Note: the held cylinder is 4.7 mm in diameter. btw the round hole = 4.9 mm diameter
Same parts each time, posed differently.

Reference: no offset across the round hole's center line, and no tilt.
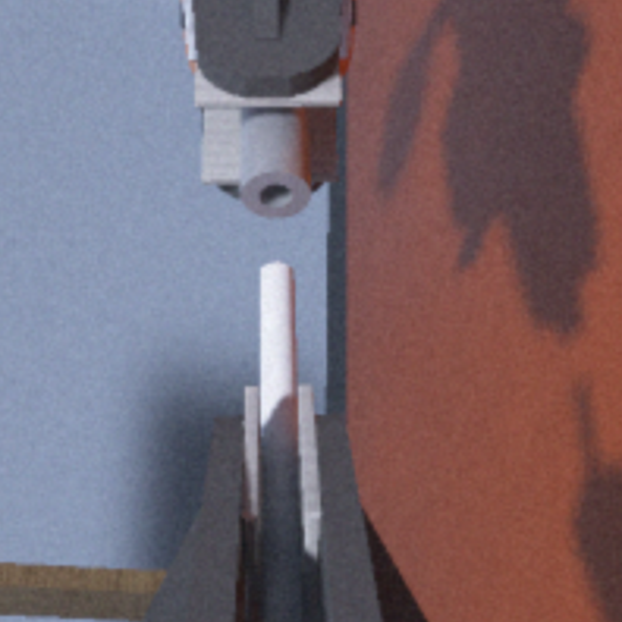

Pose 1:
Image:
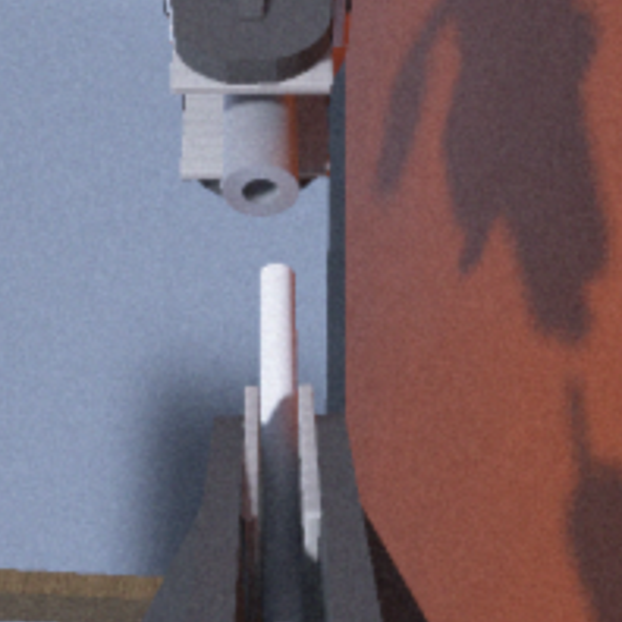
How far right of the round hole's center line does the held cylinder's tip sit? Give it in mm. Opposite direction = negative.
2.1

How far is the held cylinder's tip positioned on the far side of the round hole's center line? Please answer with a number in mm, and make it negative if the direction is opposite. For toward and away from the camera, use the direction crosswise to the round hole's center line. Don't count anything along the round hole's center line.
10.3

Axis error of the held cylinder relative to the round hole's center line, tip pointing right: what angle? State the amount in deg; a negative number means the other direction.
0
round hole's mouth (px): [260, 191]
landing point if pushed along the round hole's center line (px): [276, 241]

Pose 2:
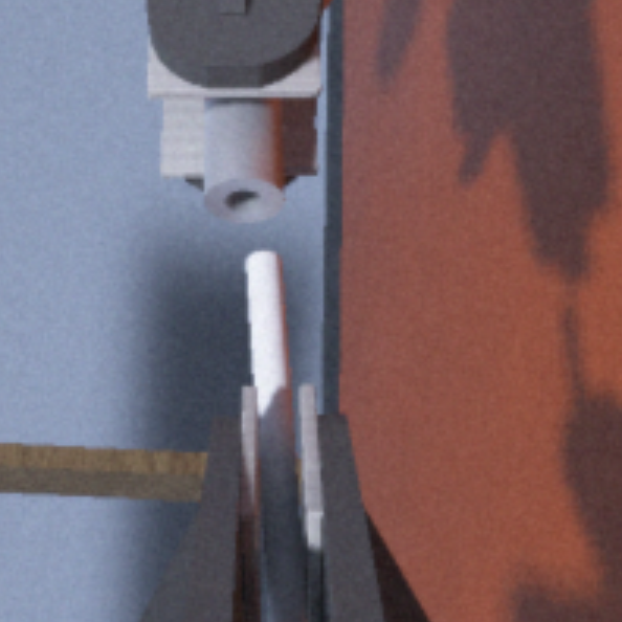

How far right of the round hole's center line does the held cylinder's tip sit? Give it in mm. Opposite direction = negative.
2.4

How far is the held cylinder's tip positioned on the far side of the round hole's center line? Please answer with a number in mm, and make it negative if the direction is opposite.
10.7

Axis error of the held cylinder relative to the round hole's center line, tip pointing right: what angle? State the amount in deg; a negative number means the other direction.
-3
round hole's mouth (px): [244, 201]
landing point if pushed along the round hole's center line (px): [263, 245]

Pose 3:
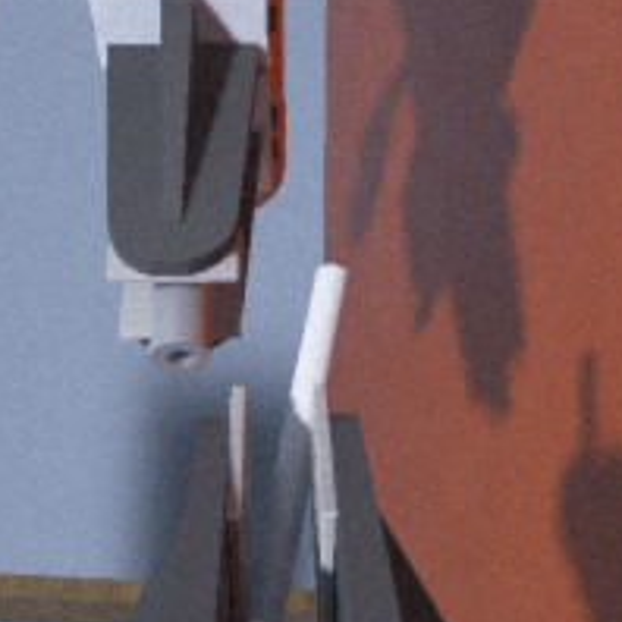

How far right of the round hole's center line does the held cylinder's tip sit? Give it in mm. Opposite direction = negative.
22.5

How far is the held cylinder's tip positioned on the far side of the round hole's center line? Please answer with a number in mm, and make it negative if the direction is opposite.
-24.5

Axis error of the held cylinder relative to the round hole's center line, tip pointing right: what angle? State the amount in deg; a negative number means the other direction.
12
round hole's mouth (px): [181, 358]
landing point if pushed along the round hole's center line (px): [333, 266]

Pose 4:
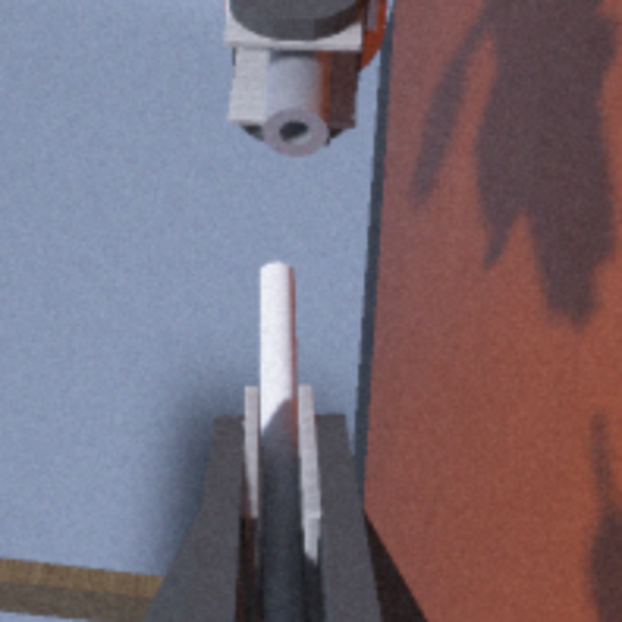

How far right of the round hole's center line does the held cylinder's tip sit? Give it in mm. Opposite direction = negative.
-1.4

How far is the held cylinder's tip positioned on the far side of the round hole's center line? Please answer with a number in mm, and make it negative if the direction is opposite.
-2.9

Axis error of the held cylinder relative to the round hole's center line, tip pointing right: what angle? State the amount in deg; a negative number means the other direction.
-4
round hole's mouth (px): [295, 133]
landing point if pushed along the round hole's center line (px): [286, 118]

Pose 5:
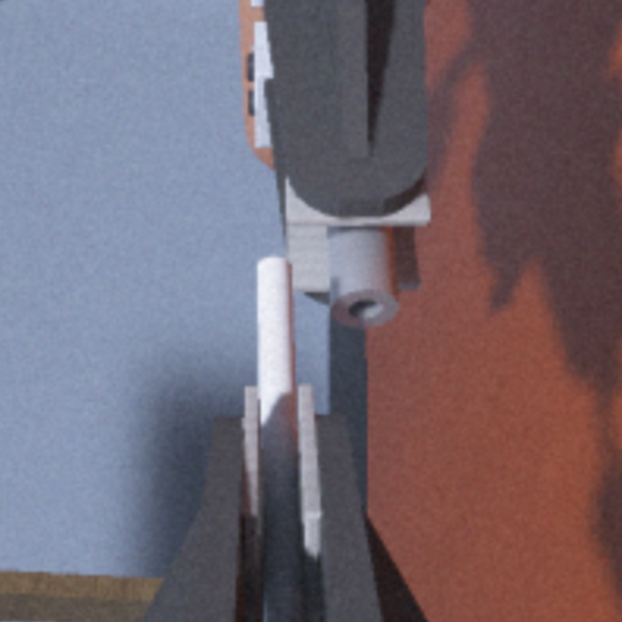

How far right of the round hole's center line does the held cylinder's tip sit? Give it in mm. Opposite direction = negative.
-12.4

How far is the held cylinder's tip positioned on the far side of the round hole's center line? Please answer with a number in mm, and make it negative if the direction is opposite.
-13.0

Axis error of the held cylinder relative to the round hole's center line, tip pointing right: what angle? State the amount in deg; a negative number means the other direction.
0
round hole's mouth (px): [364, 309]
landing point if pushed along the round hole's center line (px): [274, 259]
